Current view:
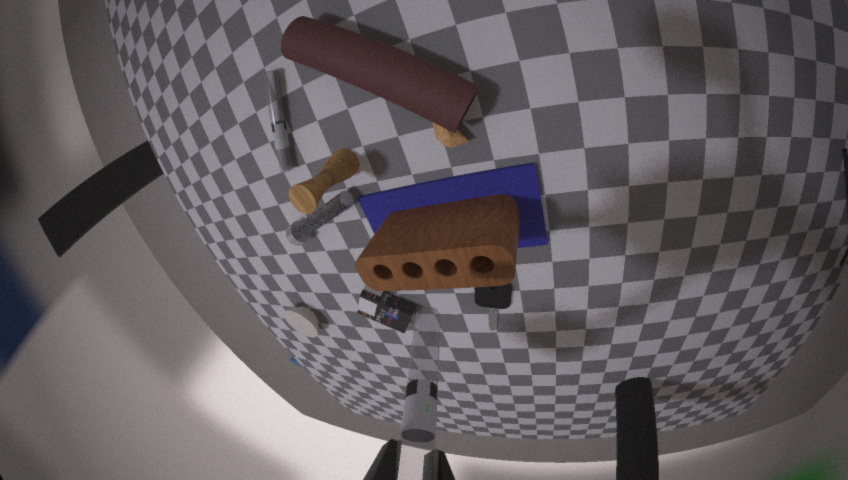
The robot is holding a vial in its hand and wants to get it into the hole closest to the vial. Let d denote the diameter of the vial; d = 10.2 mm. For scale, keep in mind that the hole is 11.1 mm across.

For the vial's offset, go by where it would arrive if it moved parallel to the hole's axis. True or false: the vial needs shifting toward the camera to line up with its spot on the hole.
False

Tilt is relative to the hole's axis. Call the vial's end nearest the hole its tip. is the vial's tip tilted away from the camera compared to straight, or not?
yes

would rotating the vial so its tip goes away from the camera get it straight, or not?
no

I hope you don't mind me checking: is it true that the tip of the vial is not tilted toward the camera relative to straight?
Yes

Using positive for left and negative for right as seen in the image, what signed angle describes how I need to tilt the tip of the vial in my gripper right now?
-11°
